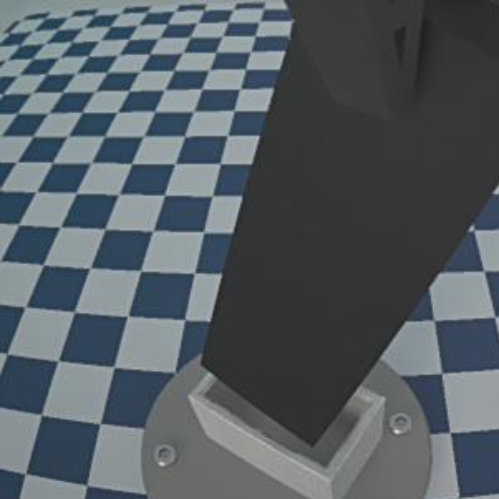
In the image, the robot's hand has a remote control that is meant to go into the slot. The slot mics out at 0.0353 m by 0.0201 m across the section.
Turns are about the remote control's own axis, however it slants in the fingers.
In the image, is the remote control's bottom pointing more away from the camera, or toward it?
Away
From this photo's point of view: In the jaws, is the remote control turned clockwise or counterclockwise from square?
Counterclockwise
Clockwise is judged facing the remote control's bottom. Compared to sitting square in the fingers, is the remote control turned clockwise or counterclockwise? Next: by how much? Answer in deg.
Clockwise, 3.6 deg
